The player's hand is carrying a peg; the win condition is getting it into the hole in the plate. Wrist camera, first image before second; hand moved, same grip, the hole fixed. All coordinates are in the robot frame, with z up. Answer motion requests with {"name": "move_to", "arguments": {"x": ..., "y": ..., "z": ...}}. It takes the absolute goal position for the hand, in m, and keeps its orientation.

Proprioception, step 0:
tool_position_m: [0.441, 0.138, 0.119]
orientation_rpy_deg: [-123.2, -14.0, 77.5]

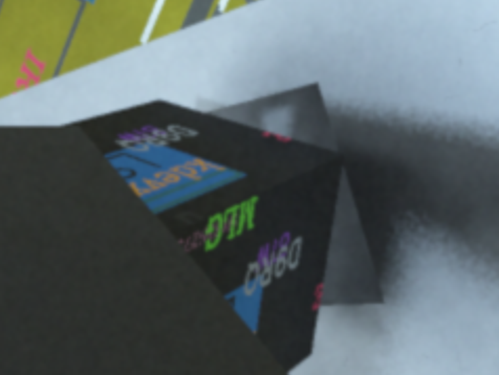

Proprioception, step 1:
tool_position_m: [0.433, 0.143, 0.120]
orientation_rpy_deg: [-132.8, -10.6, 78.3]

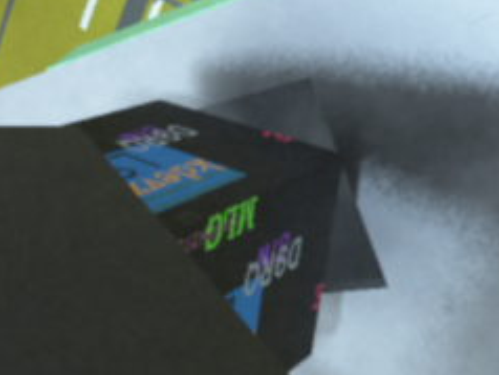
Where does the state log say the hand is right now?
[0.433, 0.143, 0.120]

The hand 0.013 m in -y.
{"name": "move_to", "arguments": {"x": 0.433, "y": 0.130, "z": 0.120}}

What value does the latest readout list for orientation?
[-132.8, -10.6, 78.3]
